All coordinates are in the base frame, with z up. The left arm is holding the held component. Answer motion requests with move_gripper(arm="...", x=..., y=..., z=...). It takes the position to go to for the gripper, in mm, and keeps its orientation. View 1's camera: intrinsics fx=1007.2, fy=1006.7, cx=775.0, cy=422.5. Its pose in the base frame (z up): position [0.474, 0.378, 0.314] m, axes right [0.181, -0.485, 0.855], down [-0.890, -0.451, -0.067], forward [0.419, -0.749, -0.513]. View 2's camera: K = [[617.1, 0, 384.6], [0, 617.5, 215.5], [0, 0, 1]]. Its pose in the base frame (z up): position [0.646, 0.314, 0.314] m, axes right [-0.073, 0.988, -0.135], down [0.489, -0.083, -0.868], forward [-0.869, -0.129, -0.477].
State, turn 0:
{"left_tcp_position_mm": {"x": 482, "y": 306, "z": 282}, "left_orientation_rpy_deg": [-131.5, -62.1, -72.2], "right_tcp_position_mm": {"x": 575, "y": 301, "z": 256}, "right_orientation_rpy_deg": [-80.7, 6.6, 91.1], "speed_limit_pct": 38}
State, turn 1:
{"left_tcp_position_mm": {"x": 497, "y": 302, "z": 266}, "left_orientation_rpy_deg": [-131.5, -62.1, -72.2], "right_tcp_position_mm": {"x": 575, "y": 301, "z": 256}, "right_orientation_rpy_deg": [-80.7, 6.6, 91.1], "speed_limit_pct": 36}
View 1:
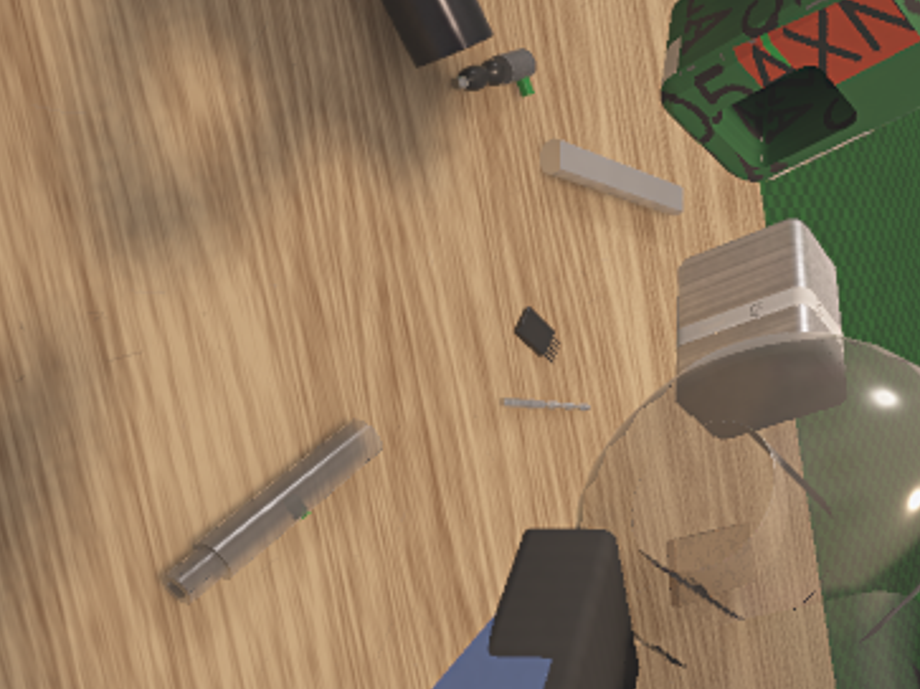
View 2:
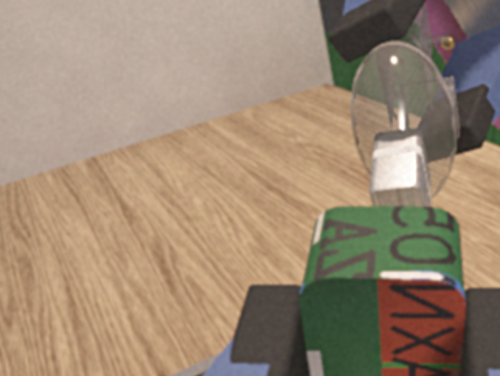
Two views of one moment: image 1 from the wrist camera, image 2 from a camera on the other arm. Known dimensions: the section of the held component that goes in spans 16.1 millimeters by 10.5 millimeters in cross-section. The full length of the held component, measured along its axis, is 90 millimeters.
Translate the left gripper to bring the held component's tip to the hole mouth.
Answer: move_gripper(arm="left", x=522, y=300, z=263)

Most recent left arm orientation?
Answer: [-131.5, -62.1, -72.2]
